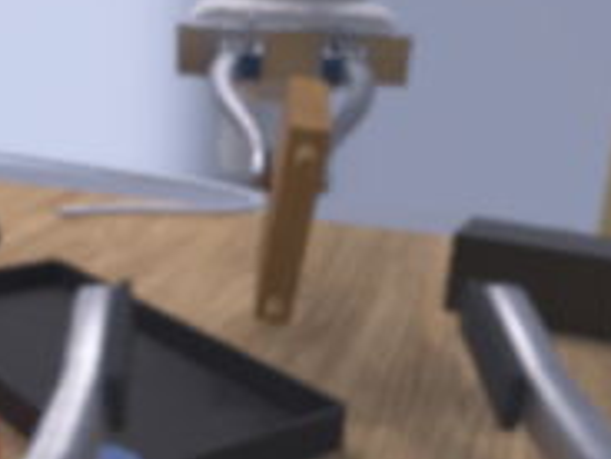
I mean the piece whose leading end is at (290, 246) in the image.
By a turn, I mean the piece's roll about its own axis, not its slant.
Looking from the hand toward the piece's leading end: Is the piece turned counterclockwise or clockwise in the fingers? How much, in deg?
6 degrees counterclockwise
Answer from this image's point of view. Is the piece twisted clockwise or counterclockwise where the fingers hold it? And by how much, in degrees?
6 degrees clockwise
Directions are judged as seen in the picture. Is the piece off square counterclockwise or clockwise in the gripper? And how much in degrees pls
6 degrees clockwise
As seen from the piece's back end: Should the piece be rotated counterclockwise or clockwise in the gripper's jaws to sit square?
Clockwise
